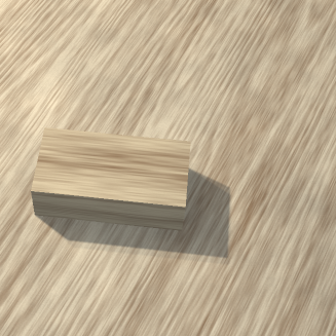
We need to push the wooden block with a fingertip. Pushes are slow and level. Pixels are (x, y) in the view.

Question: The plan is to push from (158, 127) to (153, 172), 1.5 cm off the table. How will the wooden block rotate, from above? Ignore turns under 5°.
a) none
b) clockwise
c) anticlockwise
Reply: b
